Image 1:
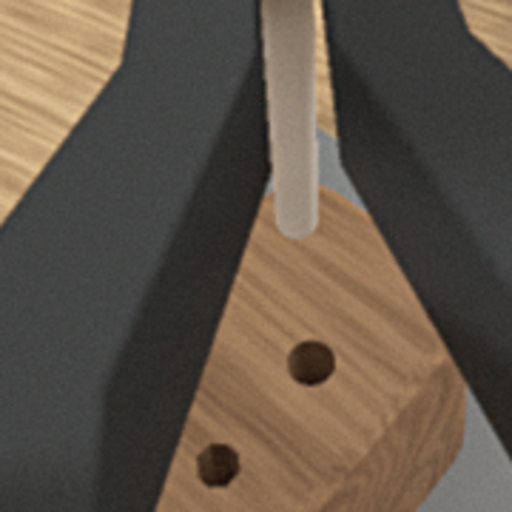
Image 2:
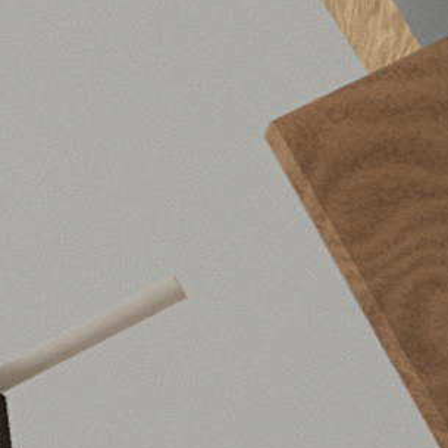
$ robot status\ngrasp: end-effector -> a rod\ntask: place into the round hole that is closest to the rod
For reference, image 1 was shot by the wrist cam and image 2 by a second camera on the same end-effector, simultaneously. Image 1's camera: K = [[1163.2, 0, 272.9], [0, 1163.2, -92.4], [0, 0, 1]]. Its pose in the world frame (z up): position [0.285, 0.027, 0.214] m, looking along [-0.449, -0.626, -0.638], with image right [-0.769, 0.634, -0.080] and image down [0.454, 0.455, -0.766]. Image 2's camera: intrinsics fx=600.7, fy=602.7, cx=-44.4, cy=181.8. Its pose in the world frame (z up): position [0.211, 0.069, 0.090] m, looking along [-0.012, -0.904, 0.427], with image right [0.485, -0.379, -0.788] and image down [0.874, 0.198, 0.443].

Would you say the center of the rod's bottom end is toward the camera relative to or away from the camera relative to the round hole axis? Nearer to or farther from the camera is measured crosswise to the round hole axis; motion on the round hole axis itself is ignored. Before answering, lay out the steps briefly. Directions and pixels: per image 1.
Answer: Image 1: tip at [296, 219], round hole at [311, 362]
Image 2: tip at [179, 286], round hole at [329, 251]
Let g be the gap along the axis, d the offset away from image 1's camera, and s the offset to the right in image 1
s ≈ 0.2 mm
In image 1 it looks 14.1 mm out along the axis: 0.48 g + 0.87 d = 14.1
In image 2 it looks 22.2 mm out along the axis: 1.0 g + 0.01 d - 0.01 s = 22.2
Solving: g = 22.2 mm, d = 4.0 mm
Answer: Away

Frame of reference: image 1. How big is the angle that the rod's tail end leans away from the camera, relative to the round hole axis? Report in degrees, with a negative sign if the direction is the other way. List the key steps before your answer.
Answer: Tip at [296, 219]
30 mm back along its center line: [290, 58]
If it were straight, that would be at [273, 17]
The difference has a component of 39.9 px toward the camera
At about 8.32 px/mm, that's 39.9 / 8.32 = 4.8 mm
Its tail end leans asin(4.8 / 30) = 9° that way, so its tip points away from the camera
Answer: -9

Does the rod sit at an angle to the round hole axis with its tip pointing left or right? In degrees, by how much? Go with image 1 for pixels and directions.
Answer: Left, 2°
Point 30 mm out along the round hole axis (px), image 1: [293, 204]
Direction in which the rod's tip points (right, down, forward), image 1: [0.03, 0.66, 0.75]
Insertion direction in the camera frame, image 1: [0.08, 0.77, 0.64]
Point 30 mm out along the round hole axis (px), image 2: [141, 322]
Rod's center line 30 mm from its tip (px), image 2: [29, 364]
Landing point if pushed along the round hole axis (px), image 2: [318, 231]
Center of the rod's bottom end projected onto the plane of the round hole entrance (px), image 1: [309, 331]
